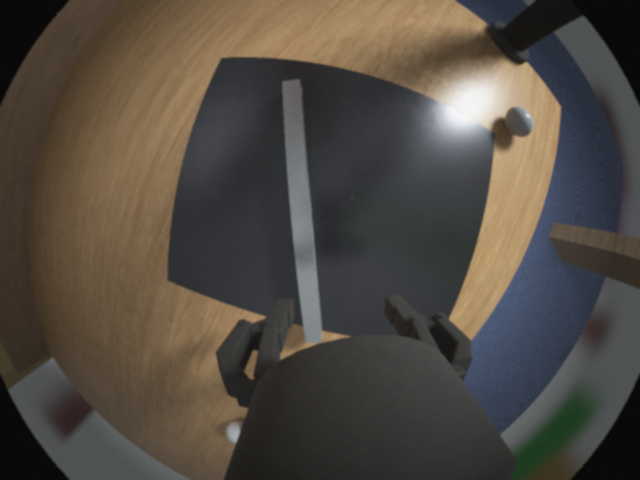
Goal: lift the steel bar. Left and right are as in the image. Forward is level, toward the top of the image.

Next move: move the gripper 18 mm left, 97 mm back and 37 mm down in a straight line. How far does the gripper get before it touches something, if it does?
All the way
